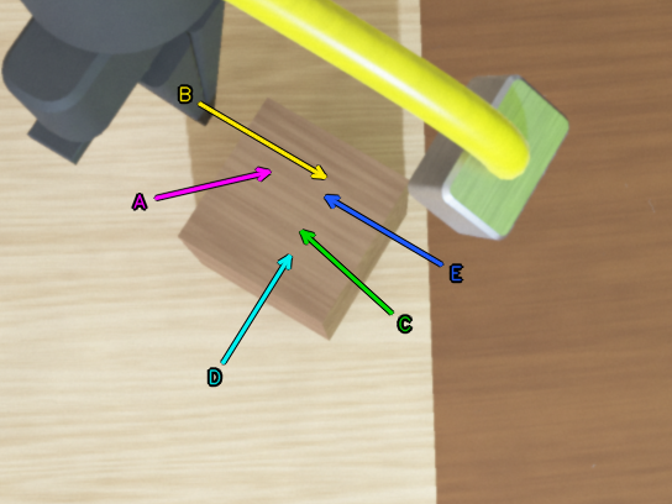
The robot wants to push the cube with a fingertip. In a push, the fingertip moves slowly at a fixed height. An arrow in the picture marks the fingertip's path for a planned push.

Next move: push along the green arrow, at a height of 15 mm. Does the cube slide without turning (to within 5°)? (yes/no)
yes
